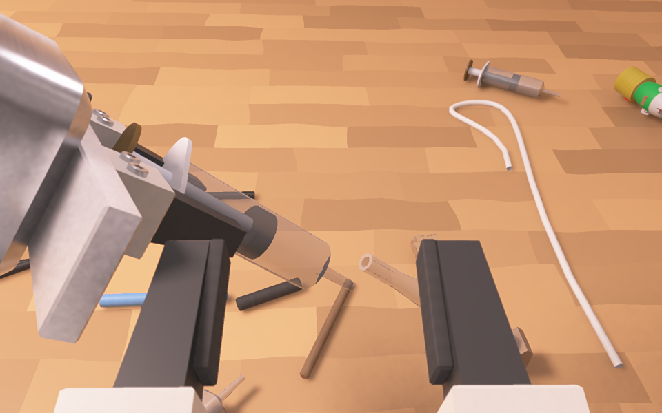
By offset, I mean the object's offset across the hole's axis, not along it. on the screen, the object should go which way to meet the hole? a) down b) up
b
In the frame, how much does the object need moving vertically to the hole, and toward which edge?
10 mm, toward the top edge
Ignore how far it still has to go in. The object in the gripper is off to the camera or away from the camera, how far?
To the camera, 31 mm.
